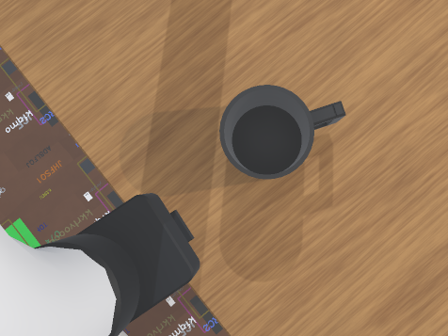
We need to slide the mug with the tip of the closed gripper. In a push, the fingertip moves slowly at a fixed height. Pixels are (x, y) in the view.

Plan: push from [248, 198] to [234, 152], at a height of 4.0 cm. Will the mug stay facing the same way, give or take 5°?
No.

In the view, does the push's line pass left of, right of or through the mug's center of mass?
Left of it

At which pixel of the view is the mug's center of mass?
[274, 134]

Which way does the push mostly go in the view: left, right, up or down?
up
